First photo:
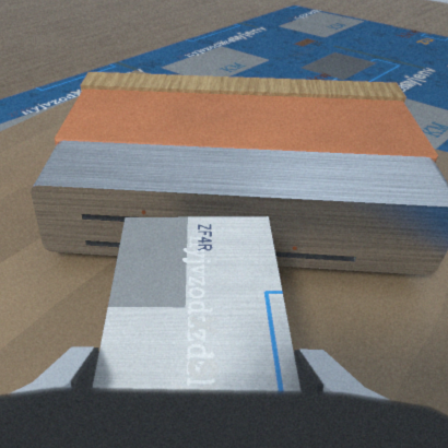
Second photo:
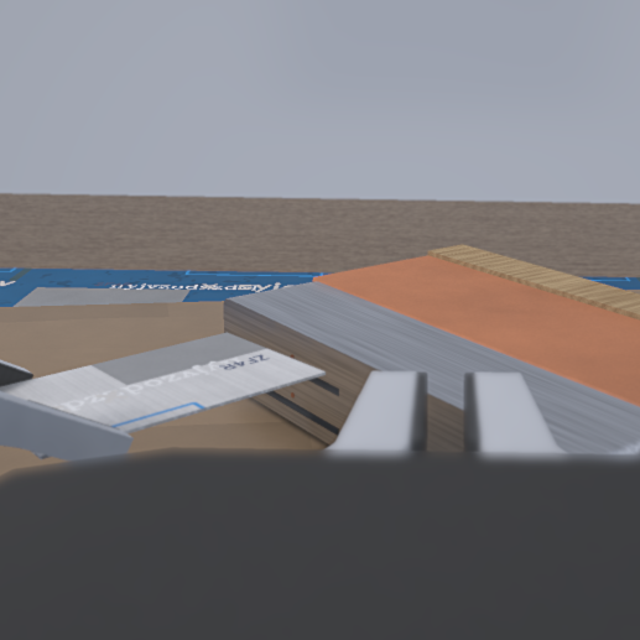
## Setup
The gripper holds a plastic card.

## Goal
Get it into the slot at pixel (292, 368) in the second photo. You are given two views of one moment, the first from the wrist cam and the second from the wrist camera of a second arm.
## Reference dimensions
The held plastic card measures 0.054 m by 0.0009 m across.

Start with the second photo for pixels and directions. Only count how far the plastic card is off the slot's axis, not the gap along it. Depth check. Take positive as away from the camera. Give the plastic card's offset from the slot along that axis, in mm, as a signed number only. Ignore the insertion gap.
-28.8

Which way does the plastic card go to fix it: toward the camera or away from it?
Away from the camera, 28.8 mm.

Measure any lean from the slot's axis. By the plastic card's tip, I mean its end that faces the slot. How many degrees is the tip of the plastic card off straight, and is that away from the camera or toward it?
2.6°, away from the camera

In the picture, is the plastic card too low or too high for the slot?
It's too high in the picture.

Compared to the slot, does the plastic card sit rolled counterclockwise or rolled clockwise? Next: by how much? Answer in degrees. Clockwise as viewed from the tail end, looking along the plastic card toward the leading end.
Counterclockwise, 2.3°

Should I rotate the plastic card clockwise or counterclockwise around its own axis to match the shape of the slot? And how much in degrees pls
Clockwise, 2.3°

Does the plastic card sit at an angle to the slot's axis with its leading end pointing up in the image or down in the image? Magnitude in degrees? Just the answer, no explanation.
Up, 1.1°
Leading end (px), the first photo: (196, 217)
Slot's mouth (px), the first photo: (144, 220)
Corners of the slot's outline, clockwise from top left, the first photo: (81, 213), (207, 221), (207, 226), (82, 219)
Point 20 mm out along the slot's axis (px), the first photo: (137, 247)
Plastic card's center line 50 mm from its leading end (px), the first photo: (195, 311)
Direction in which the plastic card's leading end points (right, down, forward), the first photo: [0.05, -0.70, 0.71]
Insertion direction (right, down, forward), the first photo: [0.10, -0.70, 0.71]
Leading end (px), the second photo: (273, 352)
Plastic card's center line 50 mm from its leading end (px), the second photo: (127, 390)
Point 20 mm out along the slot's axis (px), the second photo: (244, 380)
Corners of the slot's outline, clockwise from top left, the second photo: (251, 343), (339, 388), (339, 396), (252, 350)
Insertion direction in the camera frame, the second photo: [0.78, -0.16, 0.61]
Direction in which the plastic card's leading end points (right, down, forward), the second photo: [0.74, -0.17, 0.65]
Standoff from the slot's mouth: 22.5 mm
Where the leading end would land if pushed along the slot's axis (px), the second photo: (331, 338)
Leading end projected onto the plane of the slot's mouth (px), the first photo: (198, 186)
